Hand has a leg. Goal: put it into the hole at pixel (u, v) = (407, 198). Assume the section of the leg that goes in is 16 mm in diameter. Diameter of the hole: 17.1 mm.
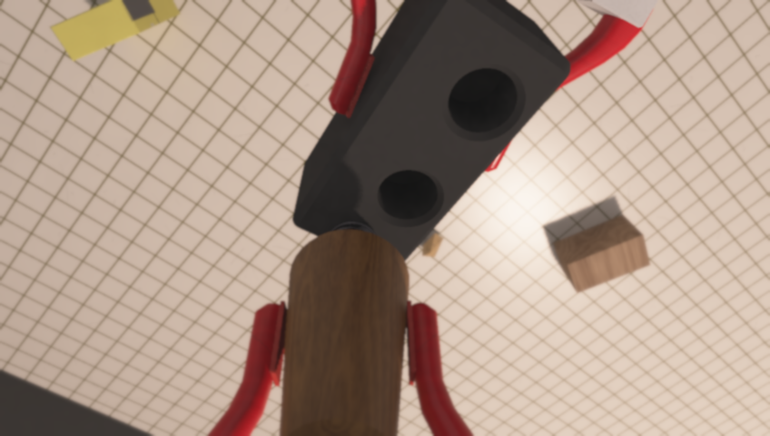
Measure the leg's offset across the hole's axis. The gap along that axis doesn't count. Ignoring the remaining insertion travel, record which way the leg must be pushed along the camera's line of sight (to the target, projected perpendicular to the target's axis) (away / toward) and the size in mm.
Toward, 15 mm
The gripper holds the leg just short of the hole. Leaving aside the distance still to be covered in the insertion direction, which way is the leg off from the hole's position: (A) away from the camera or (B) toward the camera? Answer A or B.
A
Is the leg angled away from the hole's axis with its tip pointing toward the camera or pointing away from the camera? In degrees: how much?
11° away
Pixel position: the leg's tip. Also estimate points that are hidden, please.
[352, 243]
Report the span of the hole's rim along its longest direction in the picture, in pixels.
61
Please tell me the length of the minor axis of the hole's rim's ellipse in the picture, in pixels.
49
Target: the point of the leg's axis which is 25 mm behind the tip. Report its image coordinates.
[348, 293]
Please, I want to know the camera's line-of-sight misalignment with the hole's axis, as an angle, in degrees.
36
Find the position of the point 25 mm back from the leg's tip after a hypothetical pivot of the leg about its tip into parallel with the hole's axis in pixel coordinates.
[348, 307]
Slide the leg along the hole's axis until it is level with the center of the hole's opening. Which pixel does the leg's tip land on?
[352, 240]
